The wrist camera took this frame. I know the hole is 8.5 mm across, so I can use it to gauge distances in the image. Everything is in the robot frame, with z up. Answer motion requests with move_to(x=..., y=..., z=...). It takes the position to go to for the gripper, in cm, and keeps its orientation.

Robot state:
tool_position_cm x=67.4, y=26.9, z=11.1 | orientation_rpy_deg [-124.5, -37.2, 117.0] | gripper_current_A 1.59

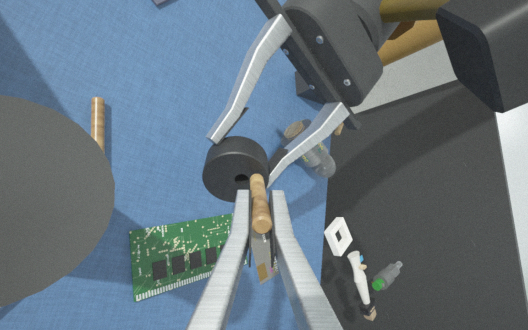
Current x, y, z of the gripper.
x=67.4, y=26.9, z=11.1
